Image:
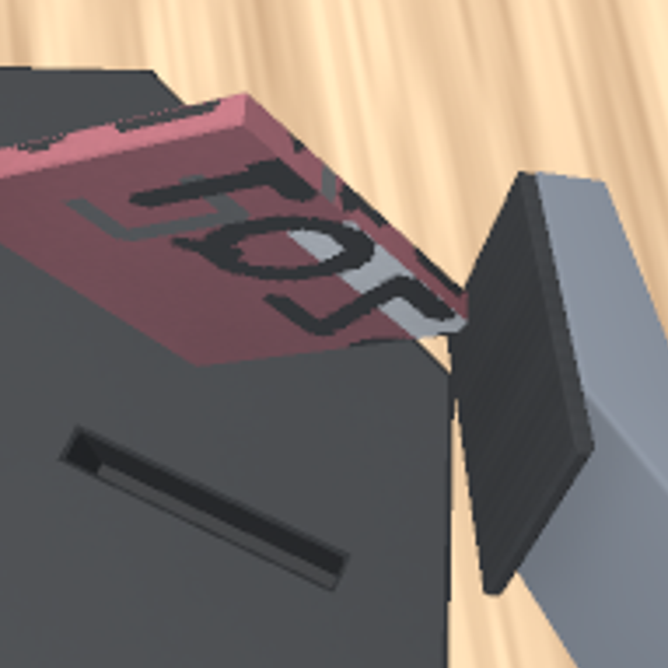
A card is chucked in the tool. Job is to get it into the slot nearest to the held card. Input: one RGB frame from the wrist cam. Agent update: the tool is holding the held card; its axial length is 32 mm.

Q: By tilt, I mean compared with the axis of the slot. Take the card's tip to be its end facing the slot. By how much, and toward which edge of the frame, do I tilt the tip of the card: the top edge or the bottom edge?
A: 6.5° toward the top edge
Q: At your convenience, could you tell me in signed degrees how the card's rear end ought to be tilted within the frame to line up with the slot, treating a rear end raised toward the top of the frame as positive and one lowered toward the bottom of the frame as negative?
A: -6.5°
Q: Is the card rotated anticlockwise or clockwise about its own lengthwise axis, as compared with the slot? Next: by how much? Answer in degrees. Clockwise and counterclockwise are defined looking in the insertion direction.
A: 21.8° anticlockwise
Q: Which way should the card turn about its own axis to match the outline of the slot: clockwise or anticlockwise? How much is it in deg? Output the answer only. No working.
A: 21.8° clockwise
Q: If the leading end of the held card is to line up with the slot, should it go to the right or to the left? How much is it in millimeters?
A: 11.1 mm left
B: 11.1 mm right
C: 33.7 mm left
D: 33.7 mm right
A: A
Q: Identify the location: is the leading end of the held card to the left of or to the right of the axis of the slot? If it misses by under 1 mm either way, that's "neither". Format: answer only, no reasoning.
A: Right
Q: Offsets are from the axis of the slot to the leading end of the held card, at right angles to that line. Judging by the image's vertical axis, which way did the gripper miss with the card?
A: Up
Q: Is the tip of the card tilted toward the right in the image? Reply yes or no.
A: yes
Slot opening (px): (202, 506)
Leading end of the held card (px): (332, 337)
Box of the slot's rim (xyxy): [63, 430, 345, 587]
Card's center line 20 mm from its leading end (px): (184, 228)
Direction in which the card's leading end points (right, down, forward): [0.53, 0.39, 0.75]
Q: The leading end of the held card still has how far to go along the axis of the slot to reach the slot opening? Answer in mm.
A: Hard to tell from nearly end-on: roughly 5 to 18 mm. A side view would help.
